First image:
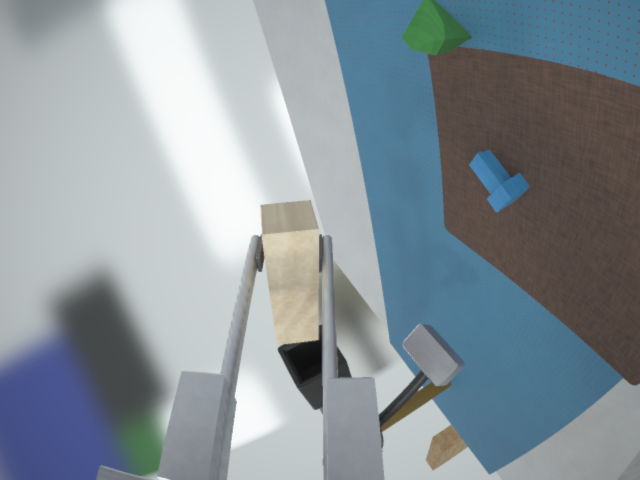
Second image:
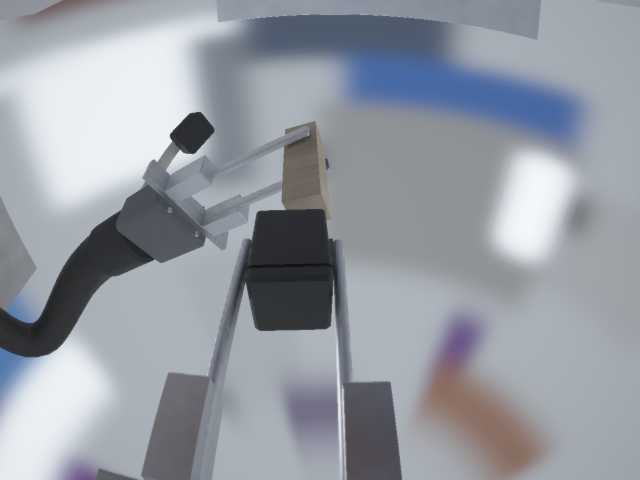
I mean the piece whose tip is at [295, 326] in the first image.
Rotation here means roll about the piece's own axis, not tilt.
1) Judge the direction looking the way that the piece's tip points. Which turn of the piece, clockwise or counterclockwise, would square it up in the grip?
Clockwise
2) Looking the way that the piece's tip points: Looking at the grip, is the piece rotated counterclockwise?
Yes
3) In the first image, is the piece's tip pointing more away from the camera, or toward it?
Away
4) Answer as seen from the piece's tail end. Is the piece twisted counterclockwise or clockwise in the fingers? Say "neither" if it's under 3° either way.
Counterclockwise
